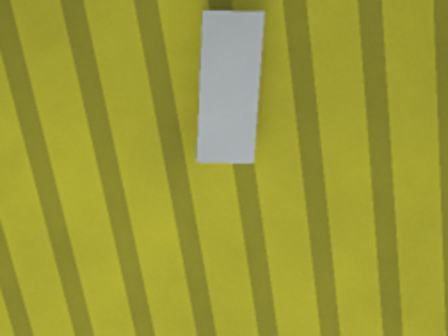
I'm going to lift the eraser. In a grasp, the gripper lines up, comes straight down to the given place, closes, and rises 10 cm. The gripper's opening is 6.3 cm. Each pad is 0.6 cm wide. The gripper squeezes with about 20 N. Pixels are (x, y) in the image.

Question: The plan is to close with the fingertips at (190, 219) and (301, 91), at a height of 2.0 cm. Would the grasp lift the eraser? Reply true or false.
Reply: false
